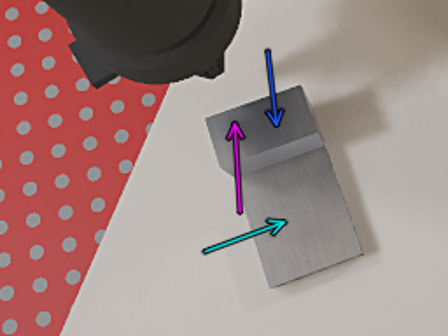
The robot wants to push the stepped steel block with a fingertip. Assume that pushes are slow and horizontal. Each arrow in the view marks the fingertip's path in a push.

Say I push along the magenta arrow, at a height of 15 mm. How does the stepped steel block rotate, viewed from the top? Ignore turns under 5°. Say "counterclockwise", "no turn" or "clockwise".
clockwise

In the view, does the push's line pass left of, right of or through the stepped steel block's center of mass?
Left of it

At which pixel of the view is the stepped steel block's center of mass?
(281, 166)

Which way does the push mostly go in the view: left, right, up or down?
up

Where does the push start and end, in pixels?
From (240, 212) to (234, 124)
